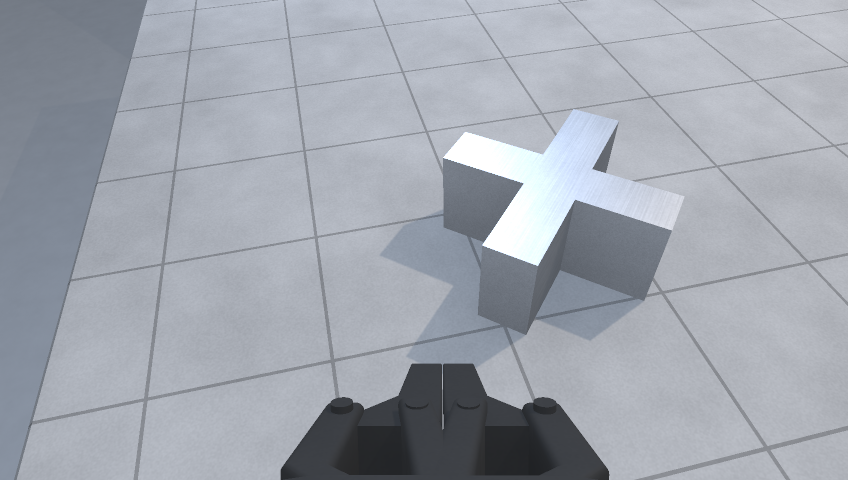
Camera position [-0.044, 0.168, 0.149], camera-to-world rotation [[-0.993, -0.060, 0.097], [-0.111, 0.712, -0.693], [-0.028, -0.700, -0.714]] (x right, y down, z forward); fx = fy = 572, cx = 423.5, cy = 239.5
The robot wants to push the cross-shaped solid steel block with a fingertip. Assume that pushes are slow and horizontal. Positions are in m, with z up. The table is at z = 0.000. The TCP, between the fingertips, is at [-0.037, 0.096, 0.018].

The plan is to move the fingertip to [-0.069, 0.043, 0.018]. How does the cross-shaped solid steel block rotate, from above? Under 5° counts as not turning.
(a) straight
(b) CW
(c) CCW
c
